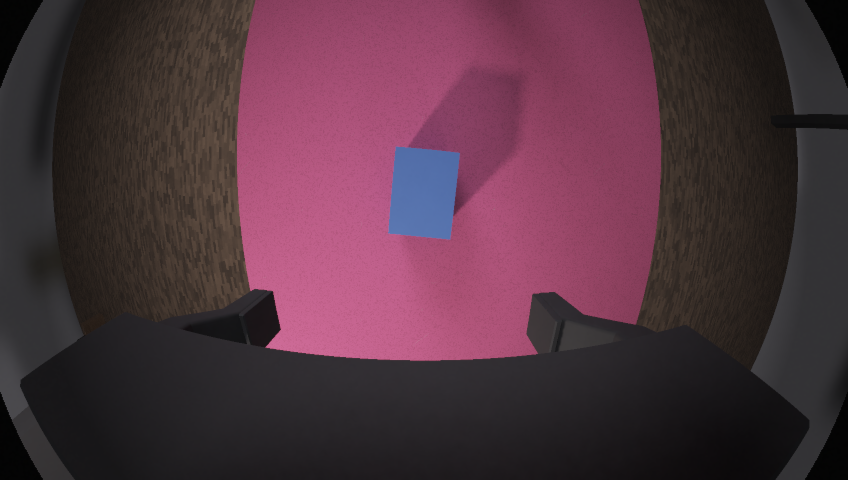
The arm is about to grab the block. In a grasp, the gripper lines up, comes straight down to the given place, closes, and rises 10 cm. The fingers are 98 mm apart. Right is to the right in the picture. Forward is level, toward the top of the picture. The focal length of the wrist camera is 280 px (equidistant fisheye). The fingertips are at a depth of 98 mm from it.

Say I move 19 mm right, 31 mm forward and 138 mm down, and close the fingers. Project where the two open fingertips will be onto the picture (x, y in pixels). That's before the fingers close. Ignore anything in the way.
(376, 201) and (495, 201)

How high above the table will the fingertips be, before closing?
58 mm

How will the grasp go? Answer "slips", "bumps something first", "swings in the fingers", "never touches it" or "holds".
holds

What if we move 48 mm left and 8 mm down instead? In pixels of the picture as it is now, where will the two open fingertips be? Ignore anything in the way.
(207, 293) and (402, 307)

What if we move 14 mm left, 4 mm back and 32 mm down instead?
(283, 287) and (477, 291)

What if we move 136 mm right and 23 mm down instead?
(581, 287) and (693, 275)

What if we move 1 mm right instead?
(280, 310) and (532, 314)
